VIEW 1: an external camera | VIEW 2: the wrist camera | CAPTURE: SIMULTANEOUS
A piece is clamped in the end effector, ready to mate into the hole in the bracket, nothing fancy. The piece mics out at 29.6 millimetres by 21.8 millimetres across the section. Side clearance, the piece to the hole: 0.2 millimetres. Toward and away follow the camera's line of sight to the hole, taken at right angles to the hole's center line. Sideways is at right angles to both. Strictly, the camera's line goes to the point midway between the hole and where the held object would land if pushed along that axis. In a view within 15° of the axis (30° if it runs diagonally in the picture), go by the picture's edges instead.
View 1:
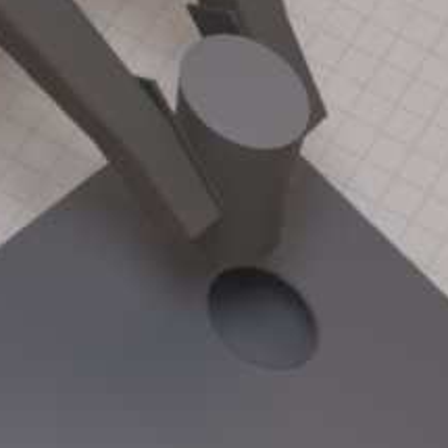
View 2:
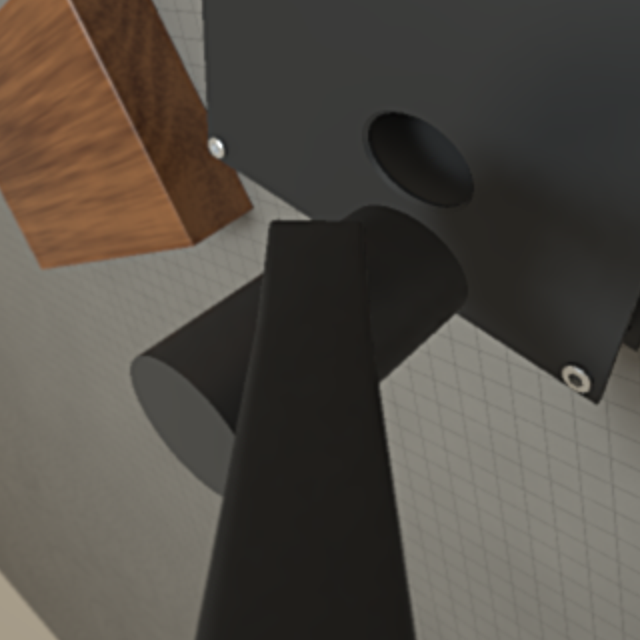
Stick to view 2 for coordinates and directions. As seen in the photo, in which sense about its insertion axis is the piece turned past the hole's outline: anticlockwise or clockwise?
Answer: anticlockwise
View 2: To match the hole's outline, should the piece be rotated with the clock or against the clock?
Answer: with
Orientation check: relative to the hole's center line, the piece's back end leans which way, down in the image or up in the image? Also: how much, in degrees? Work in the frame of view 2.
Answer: Up, 1°
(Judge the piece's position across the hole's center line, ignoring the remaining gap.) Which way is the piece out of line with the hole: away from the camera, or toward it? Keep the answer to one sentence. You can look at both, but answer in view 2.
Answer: It is out of line toward the camera.
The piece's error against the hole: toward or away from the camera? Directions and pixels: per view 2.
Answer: Toward
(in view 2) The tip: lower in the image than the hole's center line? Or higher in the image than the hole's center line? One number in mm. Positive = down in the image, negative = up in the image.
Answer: +14.9
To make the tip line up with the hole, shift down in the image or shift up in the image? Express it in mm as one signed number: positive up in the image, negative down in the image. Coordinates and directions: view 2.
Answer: +14.9
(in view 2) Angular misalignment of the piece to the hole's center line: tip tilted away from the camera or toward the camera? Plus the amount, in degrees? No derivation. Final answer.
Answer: Away, 2°
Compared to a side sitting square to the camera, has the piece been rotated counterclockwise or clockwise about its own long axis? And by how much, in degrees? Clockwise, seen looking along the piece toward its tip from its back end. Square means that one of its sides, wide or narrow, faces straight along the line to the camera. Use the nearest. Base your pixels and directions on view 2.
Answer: Counterclockwise, 34°
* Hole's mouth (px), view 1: x=262, y=314
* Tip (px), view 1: x=224, y=210
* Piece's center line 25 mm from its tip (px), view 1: x=232, y=159
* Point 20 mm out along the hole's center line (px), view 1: x=273, y=277
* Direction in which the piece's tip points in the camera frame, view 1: [0.00, 0.32, 0.95]
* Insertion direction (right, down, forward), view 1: [-0.03, 0.35, 0.94]
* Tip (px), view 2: x=404, y=259
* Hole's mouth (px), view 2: x=415, y=161
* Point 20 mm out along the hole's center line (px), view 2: x=358, y=202
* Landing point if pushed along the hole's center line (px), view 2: x=479, y=197
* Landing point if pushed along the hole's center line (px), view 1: x=212, y=263
